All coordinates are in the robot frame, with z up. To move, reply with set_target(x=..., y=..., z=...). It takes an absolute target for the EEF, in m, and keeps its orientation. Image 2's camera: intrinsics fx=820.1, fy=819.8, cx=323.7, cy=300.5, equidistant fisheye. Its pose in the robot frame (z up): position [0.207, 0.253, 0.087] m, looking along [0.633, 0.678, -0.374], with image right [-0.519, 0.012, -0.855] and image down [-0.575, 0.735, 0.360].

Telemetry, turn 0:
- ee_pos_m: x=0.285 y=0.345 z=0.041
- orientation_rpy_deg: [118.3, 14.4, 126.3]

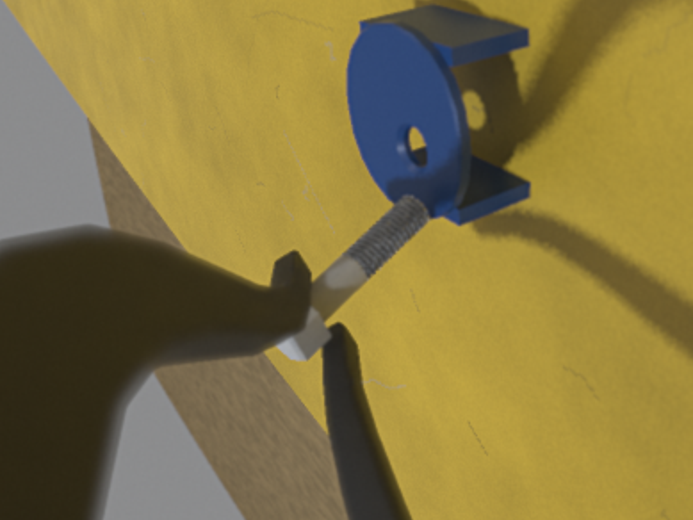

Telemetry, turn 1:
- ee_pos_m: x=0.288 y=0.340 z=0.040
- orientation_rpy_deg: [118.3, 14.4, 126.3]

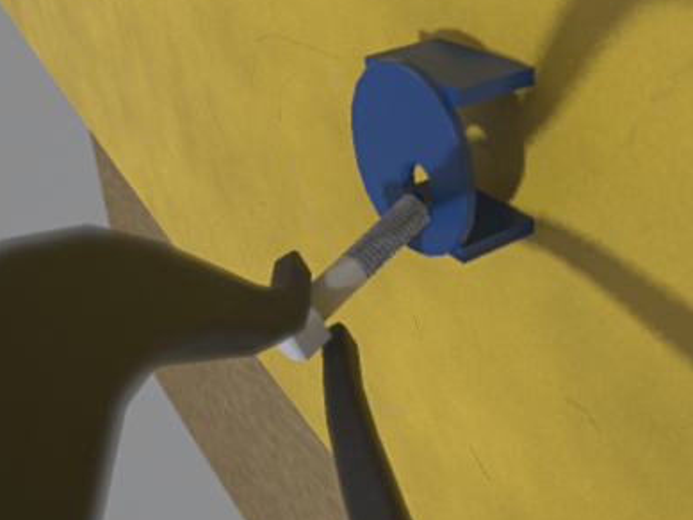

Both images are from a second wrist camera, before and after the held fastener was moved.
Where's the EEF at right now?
x=0.288 y=0.340 z=0.040
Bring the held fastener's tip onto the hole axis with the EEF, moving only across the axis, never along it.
set_target(x=0.290, y=0.337, z=0.040)
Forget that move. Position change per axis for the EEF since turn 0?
x=0.003 y=-0.005 z=-0.001
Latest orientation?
[118.3, 14.4, 126.3]
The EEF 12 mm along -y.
set_target(x=0.288, y=0.328, z=0.040)
